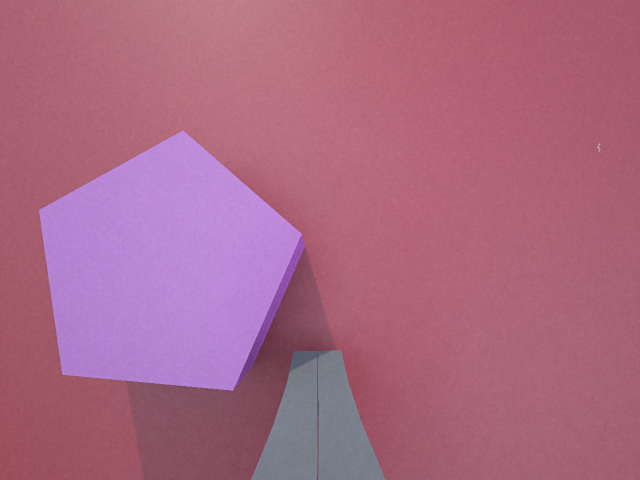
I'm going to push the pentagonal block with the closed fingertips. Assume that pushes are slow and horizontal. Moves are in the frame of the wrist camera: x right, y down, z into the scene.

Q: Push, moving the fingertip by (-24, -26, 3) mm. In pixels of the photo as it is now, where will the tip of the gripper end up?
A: (240, 274)

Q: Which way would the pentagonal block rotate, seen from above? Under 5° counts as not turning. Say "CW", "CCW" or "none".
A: CCW
